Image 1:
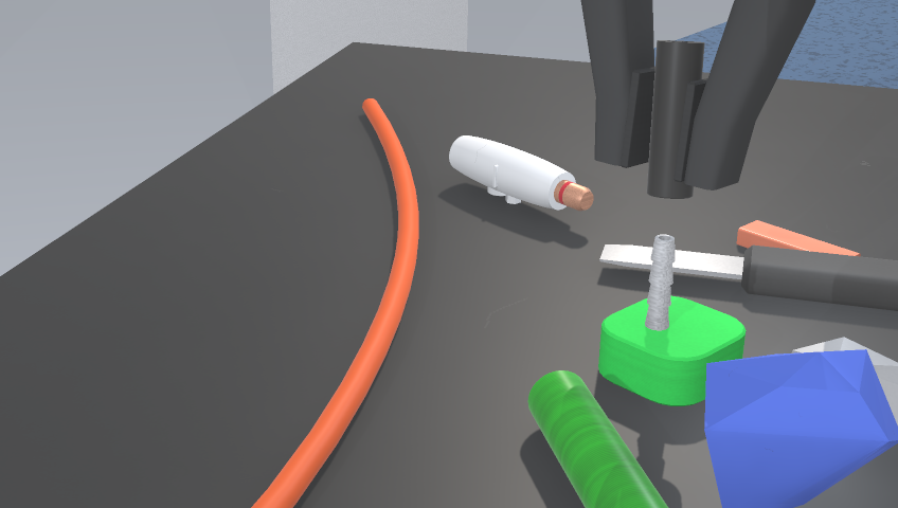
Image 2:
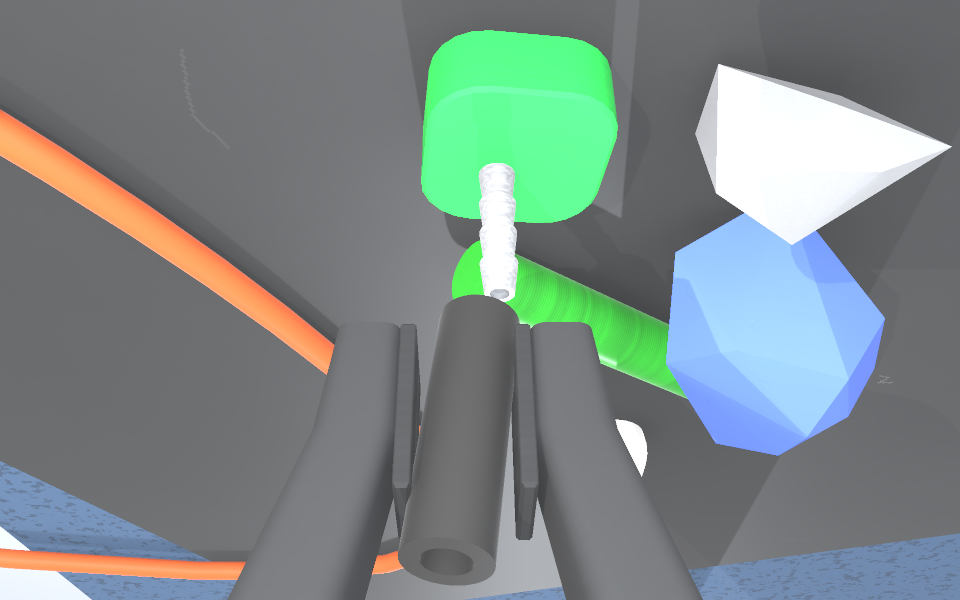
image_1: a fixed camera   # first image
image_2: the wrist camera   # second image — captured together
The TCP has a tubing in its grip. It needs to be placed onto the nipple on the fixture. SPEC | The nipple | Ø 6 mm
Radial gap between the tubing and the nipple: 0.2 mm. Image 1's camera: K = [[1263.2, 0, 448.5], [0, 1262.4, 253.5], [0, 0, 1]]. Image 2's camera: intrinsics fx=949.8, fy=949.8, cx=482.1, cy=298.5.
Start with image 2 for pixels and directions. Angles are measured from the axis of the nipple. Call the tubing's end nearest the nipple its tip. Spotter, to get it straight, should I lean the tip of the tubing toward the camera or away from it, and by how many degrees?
Toward the camera, 9.8°
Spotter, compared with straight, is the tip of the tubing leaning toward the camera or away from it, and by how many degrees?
Away from the camera, 9.8°
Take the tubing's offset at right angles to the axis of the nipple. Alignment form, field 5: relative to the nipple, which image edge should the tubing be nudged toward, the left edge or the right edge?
Right edge
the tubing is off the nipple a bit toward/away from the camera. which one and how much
toward, 6.1 mm
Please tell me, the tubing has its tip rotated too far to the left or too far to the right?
Too far to the right.
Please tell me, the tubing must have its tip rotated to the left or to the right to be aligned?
To the left.
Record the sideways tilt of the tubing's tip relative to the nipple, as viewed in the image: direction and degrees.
Right, 6.2°
